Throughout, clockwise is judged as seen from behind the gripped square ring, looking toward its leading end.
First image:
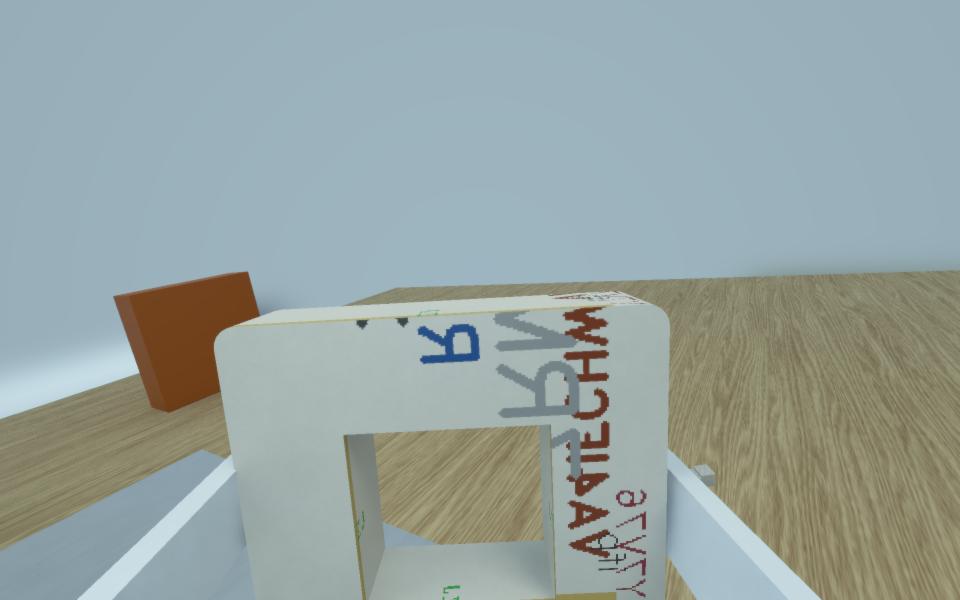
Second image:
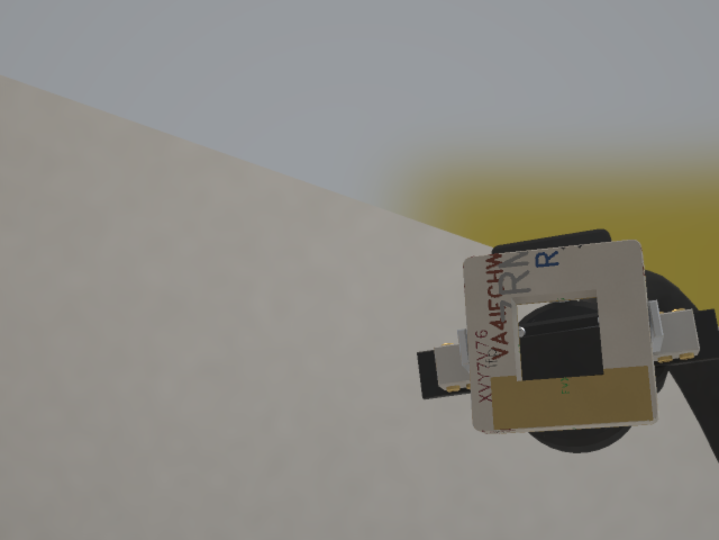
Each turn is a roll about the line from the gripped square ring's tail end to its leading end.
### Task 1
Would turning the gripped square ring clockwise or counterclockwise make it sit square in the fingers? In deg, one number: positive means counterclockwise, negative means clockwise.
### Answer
-4
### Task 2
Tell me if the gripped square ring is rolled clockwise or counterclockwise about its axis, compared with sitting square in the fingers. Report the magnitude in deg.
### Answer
4 degrees counterclockwise
